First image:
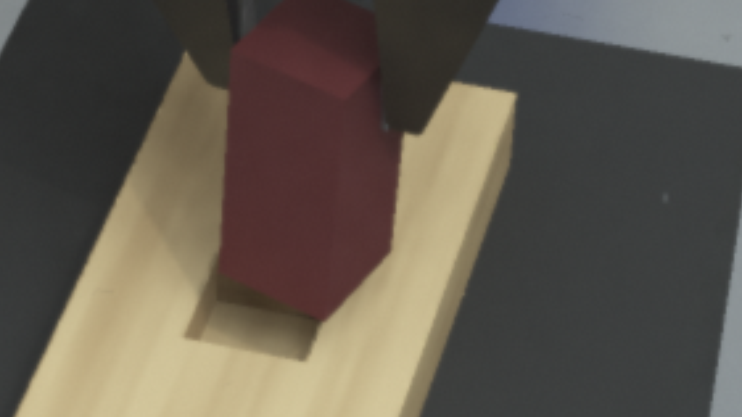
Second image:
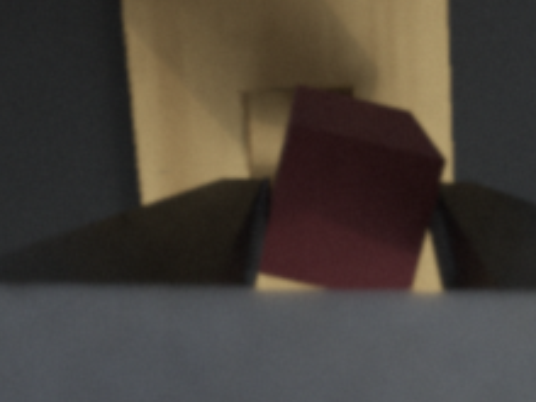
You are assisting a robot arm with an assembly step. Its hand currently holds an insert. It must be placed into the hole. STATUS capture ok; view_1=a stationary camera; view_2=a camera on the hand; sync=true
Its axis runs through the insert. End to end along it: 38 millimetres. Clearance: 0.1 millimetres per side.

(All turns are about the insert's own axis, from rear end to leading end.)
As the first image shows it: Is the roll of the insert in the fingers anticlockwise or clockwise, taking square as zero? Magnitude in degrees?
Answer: 12.8 degrees clockwise

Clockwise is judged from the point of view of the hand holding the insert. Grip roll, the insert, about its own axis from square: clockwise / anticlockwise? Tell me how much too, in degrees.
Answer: 12.8 degrees clockwise
